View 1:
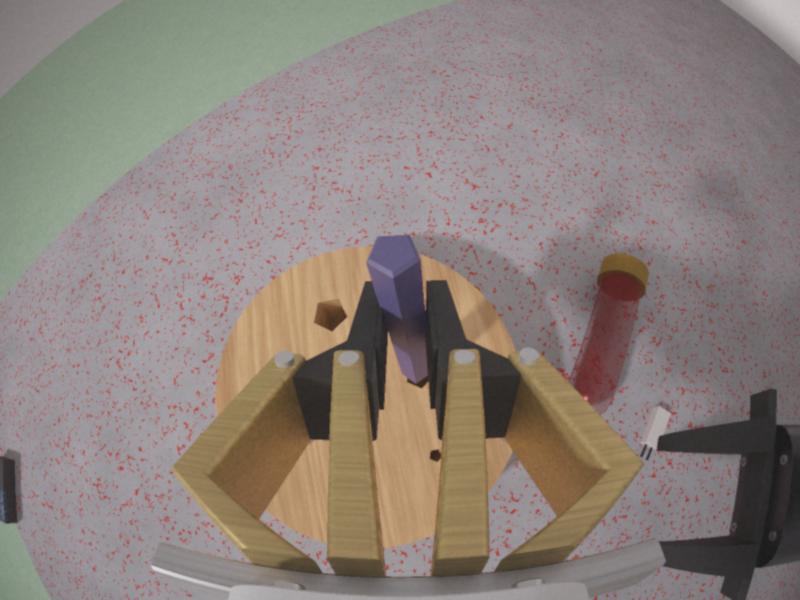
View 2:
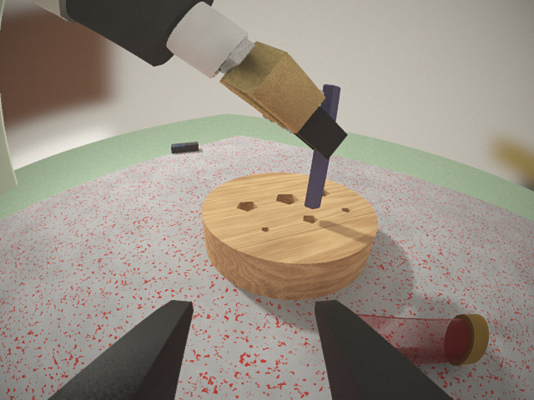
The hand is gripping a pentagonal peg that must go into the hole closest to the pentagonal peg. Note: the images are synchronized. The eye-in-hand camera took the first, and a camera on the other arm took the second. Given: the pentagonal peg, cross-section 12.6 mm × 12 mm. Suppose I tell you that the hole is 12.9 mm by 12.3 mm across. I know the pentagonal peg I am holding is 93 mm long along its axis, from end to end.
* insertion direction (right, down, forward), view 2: [-0.04, 0.89, 0.46]
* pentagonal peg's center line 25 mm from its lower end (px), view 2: (317, 176)
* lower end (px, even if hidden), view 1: (416, 370)
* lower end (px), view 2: (311, 206)
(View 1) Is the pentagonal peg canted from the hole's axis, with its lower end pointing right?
yes
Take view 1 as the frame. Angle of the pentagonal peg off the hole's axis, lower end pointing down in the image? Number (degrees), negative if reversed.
5.5
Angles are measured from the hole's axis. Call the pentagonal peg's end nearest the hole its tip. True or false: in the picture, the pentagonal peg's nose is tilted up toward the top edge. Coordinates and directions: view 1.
False
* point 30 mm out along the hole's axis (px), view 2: (315, 184)
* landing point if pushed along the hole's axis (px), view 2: (309, 217)
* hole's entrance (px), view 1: (419, 375)
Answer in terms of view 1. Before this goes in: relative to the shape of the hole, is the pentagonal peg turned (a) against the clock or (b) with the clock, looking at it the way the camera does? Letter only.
b
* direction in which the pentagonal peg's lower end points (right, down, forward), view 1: [0.10, 0.46, 0.88]
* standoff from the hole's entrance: 10 mm
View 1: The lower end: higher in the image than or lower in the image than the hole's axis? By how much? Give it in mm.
0 mm
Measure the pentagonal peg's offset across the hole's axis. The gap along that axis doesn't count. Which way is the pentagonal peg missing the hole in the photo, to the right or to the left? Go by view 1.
It's missing it to the left.
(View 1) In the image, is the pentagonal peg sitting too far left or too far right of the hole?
Left
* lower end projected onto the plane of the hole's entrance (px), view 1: (415, 374)
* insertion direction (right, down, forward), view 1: [0.02, 0.37, 0.93]
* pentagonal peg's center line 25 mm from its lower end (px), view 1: (412, 351)
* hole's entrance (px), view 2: (310, 218)
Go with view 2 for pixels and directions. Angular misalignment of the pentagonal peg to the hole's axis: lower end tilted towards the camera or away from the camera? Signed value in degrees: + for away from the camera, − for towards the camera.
-6.5
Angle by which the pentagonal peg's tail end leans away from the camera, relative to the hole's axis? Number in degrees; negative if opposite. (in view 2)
6.5
